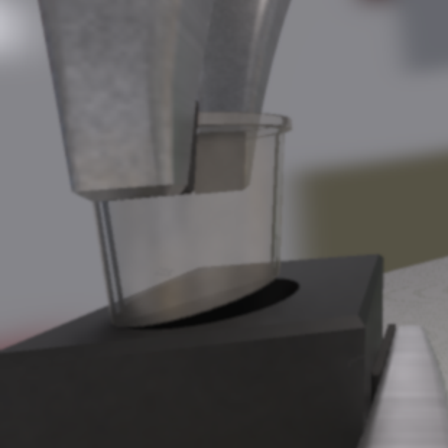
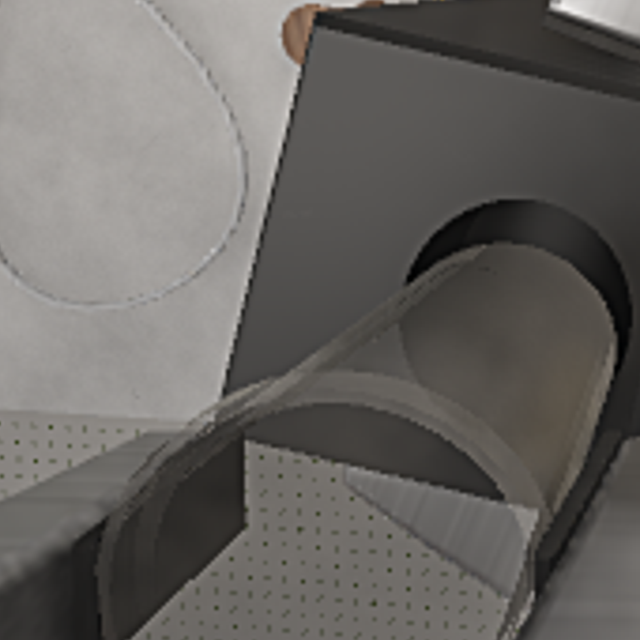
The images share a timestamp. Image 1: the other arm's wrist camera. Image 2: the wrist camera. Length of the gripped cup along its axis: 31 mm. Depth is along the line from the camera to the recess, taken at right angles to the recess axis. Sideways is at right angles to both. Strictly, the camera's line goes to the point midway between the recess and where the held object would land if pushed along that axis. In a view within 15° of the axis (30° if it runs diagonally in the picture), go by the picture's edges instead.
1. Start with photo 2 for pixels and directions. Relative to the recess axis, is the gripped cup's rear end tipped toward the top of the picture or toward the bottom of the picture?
Down
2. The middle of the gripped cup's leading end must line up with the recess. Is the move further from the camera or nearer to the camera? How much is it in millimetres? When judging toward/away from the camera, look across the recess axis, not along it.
Nearer, 2.0 mm
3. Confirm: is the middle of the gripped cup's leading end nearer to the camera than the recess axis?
No
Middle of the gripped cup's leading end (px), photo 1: (206, 290)
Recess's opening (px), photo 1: (221, 298)
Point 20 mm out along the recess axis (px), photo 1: (233, 188)
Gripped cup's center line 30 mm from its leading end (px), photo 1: (198, 129)
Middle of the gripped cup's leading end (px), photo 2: (505, 347)
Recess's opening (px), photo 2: (515, 316)
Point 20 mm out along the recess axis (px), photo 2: (408, 415)
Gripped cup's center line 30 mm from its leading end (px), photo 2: (331, 588)
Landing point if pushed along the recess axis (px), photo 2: (513, 340)
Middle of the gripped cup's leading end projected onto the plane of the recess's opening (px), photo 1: (205, 300)
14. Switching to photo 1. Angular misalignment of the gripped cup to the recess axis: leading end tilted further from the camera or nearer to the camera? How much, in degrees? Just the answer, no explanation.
Further, 1 degree
